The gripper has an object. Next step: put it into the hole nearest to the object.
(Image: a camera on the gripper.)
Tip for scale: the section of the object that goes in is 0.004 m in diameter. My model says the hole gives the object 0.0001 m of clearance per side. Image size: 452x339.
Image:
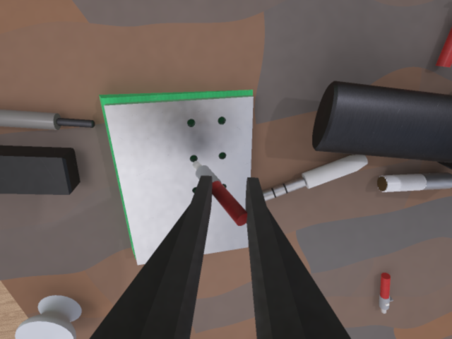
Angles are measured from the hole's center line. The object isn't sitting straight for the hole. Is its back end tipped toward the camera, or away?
Away
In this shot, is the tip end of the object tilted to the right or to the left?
It's tilted to the left.
